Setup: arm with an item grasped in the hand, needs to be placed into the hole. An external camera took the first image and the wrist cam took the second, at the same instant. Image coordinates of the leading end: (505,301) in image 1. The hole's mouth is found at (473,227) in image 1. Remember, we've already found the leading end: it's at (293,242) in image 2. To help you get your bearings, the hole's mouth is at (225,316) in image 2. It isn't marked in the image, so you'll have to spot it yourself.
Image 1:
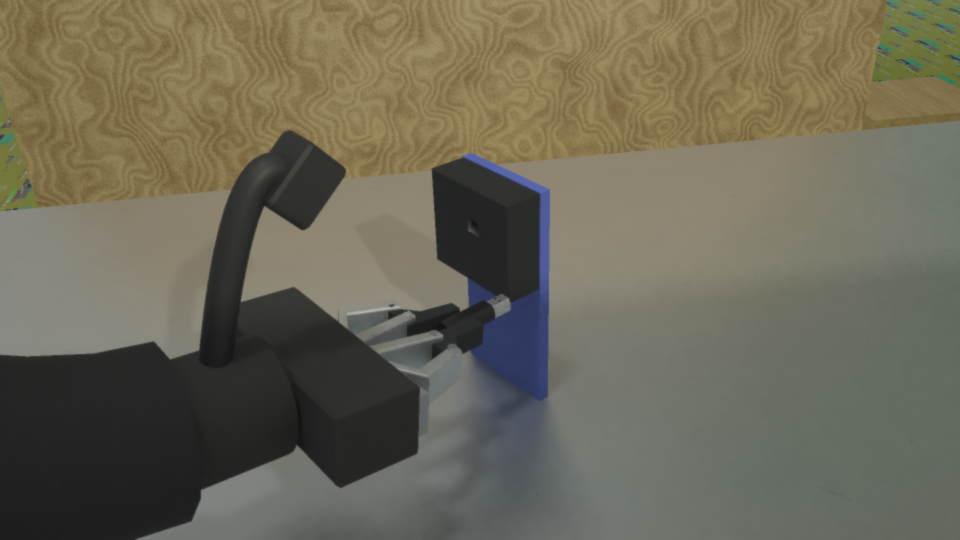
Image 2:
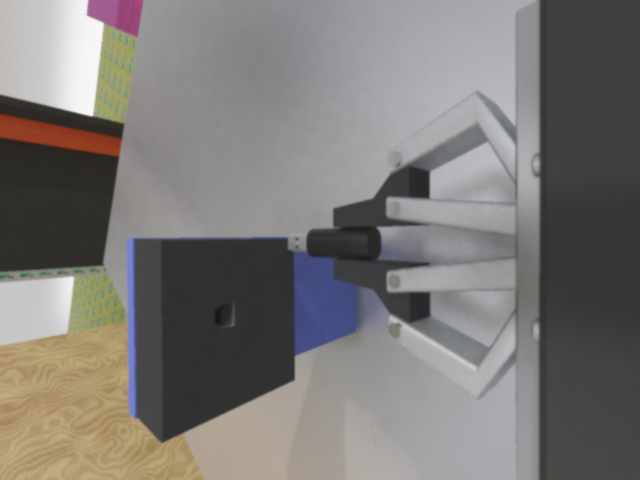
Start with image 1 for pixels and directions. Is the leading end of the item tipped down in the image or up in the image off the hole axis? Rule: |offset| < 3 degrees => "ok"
ok
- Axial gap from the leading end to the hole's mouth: 0 mm
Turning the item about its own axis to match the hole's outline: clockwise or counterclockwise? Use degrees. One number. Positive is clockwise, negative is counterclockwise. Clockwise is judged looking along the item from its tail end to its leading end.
0
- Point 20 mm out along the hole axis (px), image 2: (258,326)
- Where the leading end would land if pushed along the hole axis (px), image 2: (293,242)
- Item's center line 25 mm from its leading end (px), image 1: (469,319)
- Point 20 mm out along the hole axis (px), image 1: (443,239)
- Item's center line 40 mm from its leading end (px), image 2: (371,243)
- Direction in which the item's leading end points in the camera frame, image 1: [0.77, -0.37, 0.52]
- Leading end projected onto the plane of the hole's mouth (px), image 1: (506,301)
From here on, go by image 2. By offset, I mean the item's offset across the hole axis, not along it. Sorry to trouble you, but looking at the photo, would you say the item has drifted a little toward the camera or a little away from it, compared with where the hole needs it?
away
